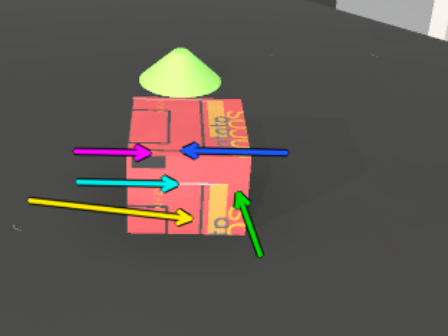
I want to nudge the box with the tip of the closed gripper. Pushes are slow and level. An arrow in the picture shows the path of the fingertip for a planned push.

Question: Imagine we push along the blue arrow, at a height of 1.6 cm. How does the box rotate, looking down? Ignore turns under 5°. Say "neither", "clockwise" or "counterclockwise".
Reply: counterclockwise
